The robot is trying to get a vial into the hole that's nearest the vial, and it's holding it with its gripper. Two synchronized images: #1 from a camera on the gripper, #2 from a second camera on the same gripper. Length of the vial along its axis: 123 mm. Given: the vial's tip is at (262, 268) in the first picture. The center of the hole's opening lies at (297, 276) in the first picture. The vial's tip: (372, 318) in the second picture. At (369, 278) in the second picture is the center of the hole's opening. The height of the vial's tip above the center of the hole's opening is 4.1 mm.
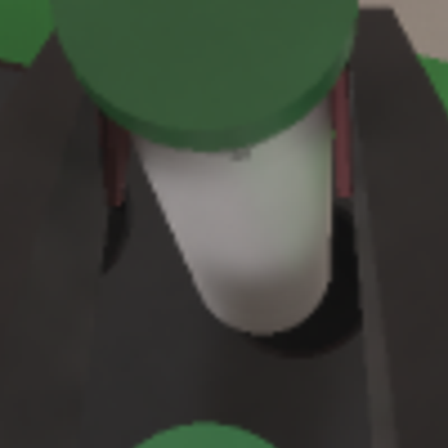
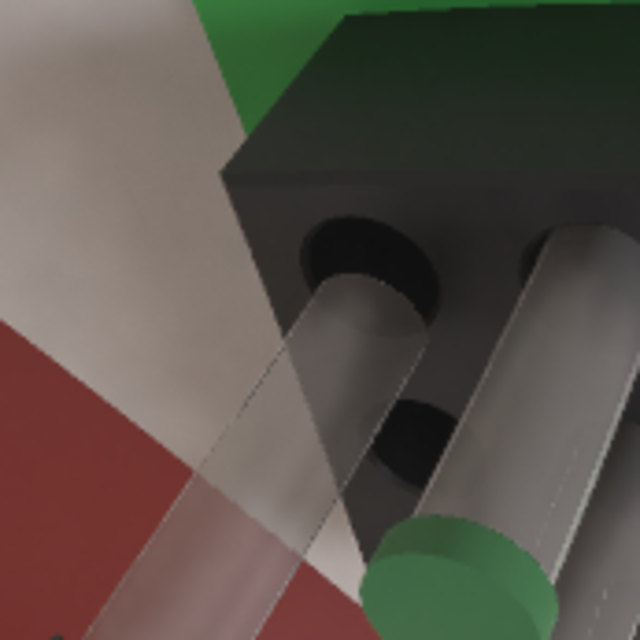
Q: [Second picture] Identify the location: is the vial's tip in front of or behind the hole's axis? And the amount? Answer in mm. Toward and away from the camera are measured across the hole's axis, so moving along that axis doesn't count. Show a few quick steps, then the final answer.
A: Tip at (372, 318), hole at (369, 278)
Gap along the axis ≈ 4.1 mm
Pushed straight in, it lands at (381, 303)
Its miss has a component of 15.5 px away from the viewer
Scale that way ≈ 4.17 px/mm
Offset = 15.5 / 4.17 = 3.7 mm
So: 3.7 mm behind
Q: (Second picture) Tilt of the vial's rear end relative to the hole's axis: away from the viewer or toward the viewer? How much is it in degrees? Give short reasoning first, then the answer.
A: If it were straight, the vial would be seen about 46° from end-on
It's seen about 48° from end-on
Its rear end leans 48 - 46 = 2° away from the viewer, so its tip points toward the viewer
So: 2° away
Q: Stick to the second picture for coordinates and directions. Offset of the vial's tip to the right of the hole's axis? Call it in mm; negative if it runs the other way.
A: 3.8
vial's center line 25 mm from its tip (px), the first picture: (255, 234)
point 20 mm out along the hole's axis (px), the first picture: (296, 256)
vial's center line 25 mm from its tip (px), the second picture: (309, 418)
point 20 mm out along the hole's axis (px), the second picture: (323, 353)
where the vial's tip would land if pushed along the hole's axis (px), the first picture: (263, 271)
